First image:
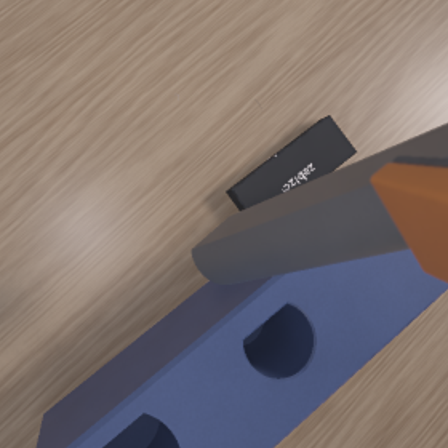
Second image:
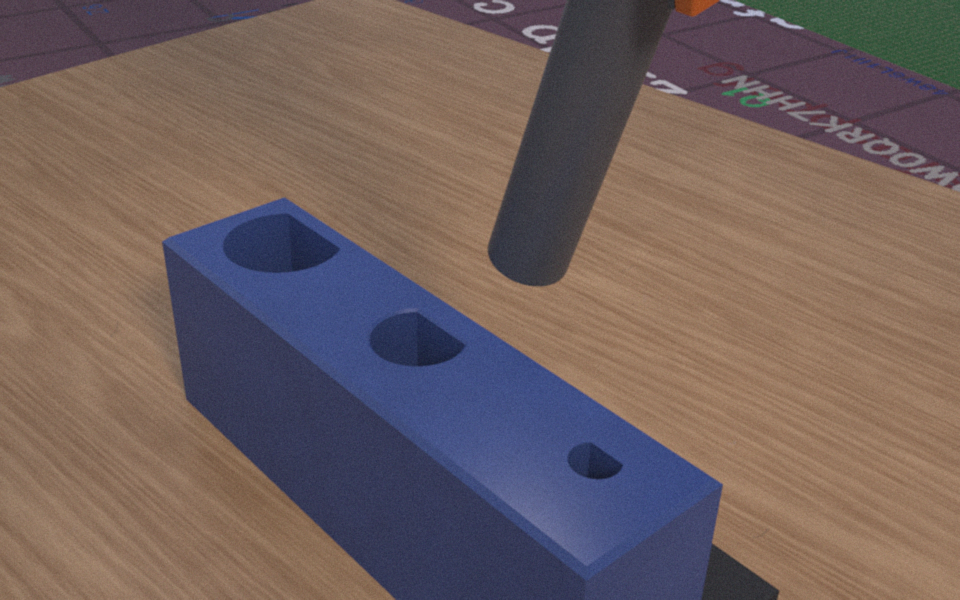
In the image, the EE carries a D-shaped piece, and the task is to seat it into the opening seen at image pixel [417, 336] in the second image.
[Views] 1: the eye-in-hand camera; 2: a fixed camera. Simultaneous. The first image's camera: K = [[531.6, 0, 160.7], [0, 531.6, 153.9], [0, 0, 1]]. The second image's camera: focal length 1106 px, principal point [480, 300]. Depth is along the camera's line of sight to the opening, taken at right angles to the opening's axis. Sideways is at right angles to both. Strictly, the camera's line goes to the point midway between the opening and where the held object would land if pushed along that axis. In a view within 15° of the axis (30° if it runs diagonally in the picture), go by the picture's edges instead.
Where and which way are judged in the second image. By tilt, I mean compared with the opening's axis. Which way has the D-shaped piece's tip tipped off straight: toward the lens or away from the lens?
Away from the lens, by 13°.

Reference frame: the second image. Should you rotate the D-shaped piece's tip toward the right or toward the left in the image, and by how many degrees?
Toward the right, 12°

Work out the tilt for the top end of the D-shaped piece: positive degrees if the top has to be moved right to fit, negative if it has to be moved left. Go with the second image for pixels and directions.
-12°

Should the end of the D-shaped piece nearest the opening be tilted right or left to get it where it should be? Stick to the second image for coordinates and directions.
right

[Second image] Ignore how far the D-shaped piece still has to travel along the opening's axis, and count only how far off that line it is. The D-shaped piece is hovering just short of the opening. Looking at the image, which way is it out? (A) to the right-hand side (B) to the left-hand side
A

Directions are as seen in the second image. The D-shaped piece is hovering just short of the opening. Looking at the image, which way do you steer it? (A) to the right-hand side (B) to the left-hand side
B

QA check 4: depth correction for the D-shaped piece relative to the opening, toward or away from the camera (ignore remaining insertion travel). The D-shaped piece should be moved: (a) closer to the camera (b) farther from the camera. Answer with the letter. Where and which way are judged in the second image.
a
